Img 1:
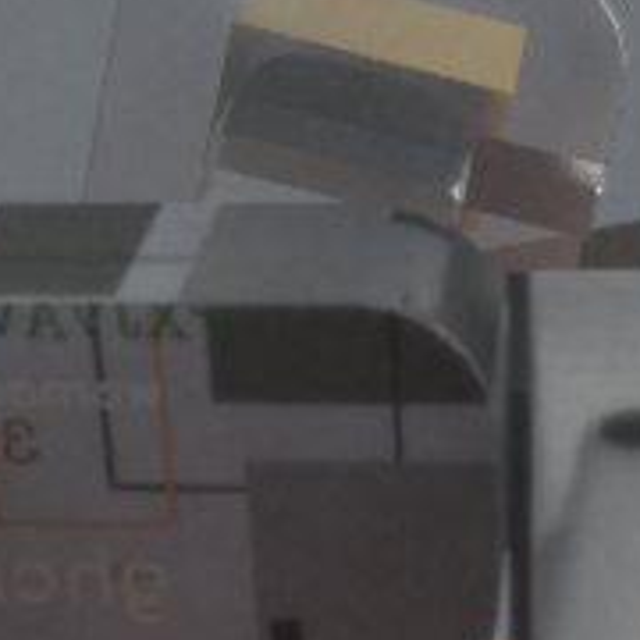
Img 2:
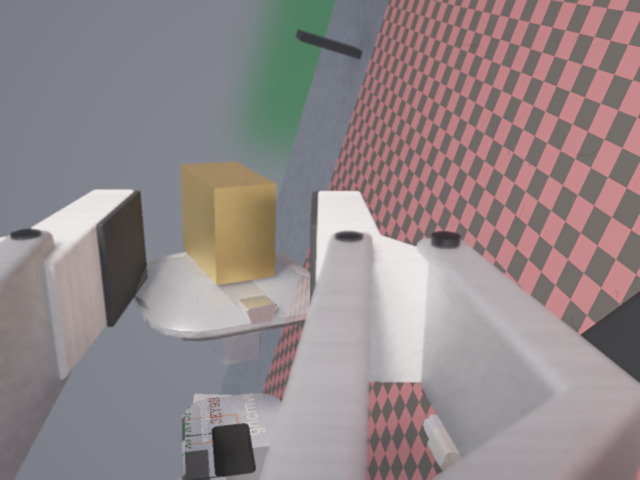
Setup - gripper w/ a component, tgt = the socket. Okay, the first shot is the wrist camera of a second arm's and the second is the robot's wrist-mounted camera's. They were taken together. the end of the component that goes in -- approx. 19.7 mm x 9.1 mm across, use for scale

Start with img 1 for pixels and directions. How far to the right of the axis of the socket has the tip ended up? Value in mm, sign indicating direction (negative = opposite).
-0.2

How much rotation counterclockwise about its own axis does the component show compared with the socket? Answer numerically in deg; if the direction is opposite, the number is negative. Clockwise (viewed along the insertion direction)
15

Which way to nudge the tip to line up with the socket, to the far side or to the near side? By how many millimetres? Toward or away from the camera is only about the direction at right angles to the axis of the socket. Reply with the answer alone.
near side, 0.1 mm

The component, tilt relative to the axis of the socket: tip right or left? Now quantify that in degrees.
left, 1°

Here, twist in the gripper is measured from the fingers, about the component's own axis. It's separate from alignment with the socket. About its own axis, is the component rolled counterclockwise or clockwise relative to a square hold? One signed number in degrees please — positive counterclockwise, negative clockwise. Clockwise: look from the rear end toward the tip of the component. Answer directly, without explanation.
27

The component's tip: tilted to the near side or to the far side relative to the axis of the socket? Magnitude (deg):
near side, 1°
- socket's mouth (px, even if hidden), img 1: (274, 376)
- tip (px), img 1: (325, 212)
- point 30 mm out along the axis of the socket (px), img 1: (331, 206)
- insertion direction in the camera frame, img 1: [-0.07, 0.45, -0.89]
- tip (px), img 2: (228, 343)
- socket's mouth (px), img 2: (232, 448)
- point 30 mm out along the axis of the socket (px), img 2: (227, 338)
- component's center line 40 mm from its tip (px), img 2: (225, 174)
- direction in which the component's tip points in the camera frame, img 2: [-0.03, 0.95, 0.31]
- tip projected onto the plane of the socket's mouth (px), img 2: (232, 447)
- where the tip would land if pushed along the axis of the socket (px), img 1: (270, 376)
